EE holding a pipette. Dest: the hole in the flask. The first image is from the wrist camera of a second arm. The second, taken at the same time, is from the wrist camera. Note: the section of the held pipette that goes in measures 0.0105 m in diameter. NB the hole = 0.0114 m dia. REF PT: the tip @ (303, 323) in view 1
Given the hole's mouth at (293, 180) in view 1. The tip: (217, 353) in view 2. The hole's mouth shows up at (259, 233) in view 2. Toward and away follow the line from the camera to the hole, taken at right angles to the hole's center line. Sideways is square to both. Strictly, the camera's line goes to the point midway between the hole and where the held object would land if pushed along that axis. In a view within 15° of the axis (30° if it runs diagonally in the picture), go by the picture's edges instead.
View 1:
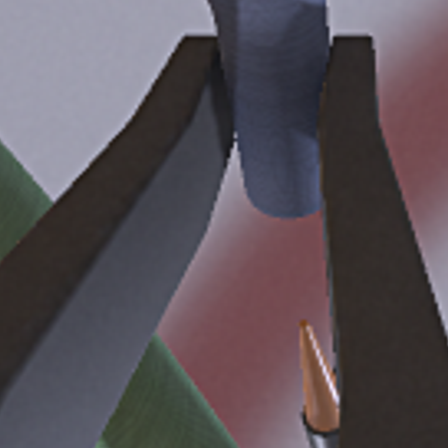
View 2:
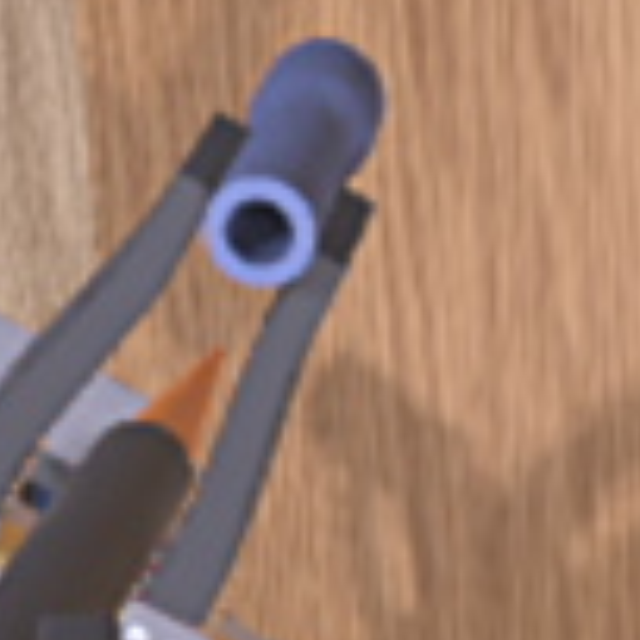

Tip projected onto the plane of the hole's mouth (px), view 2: (272, 235)
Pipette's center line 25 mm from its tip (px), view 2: (174, 420)
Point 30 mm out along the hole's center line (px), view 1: (305, 276)

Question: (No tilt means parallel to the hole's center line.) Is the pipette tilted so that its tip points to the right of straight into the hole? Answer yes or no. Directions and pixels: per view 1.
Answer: no

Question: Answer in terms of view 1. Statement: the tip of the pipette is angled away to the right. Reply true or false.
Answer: false
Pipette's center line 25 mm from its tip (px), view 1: (318, 380)

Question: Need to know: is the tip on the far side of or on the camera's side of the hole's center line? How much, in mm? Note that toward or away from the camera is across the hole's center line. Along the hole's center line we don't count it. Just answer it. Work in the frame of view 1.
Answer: 1.3 mm to the far side

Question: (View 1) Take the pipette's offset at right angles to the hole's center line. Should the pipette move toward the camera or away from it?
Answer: toward
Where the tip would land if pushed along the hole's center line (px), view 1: (282, 177)

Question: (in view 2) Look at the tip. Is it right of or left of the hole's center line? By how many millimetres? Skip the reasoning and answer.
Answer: 2.1 mm right
